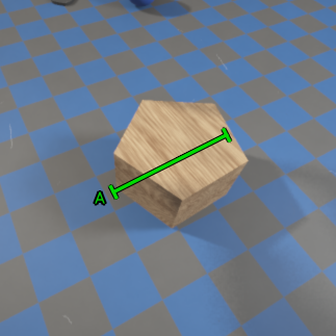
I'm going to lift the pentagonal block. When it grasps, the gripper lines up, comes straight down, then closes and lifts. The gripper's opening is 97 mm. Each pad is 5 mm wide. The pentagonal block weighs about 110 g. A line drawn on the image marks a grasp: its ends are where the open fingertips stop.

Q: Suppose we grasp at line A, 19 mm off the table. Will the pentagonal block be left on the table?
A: No.
